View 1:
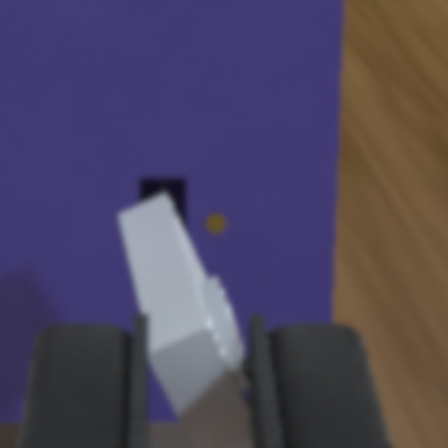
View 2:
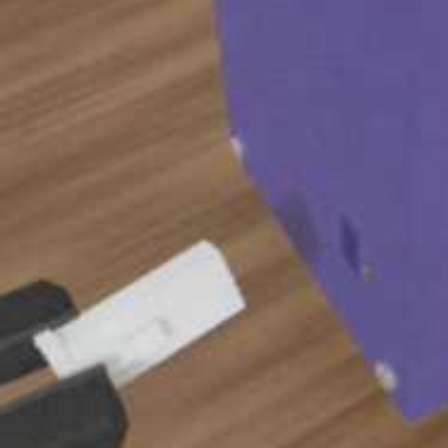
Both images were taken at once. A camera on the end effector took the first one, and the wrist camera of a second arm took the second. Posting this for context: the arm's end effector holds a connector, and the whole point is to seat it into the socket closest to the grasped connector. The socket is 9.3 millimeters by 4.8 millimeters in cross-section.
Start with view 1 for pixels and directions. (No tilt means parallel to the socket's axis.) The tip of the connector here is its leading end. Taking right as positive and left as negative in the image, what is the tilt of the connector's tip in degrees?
-7.4°

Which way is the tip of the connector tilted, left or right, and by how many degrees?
Left, 7.4 degrees

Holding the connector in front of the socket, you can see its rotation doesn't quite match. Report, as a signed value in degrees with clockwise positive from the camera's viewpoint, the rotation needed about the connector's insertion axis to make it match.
+23.5 degrees

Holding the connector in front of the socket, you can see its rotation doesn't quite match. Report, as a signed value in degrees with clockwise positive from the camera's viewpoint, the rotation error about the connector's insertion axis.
-23.5 degrees

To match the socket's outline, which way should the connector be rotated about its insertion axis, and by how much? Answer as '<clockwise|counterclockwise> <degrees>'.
clockwise 23.5

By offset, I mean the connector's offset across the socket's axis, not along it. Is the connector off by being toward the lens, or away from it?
Toward the lens, 5 mm.

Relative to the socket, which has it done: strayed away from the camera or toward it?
toward

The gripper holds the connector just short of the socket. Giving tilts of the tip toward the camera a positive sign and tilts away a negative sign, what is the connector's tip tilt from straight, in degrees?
+5.5°

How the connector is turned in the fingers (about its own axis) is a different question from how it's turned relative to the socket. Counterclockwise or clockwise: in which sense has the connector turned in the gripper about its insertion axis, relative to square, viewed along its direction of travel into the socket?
Counterclockwise

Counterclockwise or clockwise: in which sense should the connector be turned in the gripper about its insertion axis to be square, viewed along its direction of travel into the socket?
Clockwise

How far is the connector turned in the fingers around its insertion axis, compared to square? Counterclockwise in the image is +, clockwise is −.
23.2°
